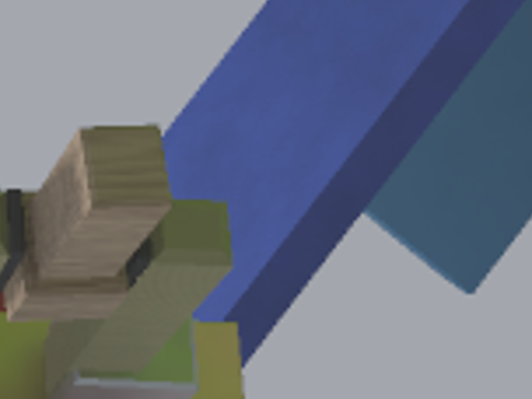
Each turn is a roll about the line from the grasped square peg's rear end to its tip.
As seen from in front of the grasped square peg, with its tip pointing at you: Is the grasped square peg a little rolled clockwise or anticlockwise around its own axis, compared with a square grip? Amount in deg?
5 degrees anticlockwise
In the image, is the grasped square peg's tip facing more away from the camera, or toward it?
toward
